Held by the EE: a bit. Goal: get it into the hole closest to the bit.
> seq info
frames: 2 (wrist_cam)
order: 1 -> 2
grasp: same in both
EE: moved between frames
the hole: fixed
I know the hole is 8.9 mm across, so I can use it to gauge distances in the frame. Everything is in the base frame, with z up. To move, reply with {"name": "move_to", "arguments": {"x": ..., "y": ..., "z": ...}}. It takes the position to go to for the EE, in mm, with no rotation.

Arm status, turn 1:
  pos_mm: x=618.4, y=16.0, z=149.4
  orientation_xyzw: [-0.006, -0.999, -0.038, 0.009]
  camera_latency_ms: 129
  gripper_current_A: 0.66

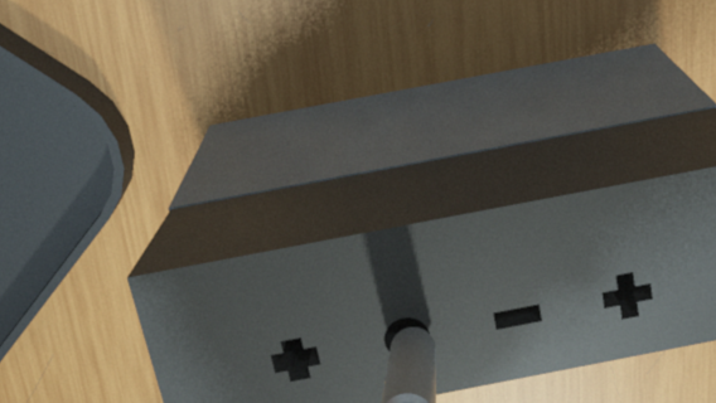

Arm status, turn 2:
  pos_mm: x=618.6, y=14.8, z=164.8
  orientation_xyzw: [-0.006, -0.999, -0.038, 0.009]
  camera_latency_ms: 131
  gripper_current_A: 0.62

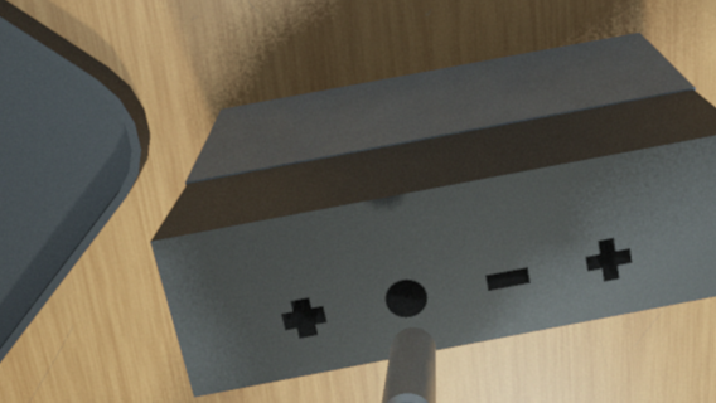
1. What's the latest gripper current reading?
0.62 A
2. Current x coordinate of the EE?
618.6
